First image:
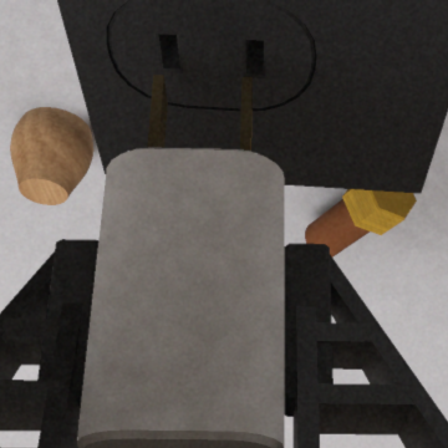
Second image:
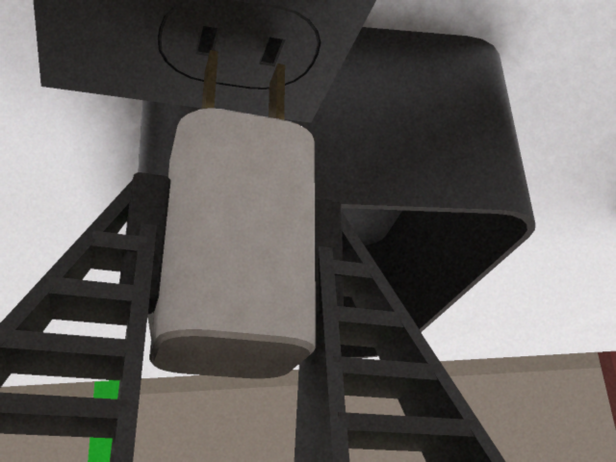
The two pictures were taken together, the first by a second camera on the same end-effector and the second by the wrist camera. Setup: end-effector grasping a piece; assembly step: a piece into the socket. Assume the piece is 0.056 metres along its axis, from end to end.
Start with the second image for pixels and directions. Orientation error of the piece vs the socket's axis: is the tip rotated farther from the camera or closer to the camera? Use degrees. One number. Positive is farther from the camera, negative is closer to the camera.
+1
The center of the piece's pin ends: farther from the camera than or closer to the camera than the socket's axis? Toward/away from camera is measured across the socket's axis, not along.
closer
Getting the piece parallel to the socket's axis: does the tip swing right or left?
left
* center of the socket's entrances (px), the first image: (212, 56)
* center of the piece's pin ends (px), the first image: (204, 88)
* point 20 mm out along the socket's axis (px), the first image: (199, 168)
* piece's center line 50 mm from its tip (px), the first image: (187, 413)
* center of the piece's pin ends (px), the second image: (244, 66)
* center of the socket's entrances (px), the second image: (239, 46)
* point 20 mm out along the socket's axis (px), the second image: (240, 134)
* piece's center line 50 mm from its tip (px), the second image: (231, 319)
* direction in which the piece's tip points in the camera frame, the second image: [0.00, -0.90, 0.43]
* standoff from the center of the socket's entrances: 5 mm
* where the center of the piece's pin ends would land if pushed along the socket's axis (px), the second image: (244, 44)
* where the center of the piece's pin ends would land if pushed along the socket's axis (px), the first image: (207, 60)
